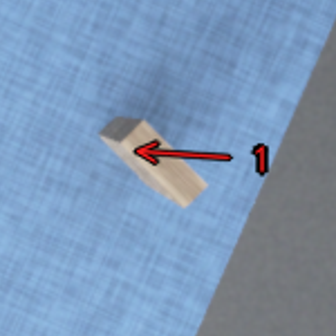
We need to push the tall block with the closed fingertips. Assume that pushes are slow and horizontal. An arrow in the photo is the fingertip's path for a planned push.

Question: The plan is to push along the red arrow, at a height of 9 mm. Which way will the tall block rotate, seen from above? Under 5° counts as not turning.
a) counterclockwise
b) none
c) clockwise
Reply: c
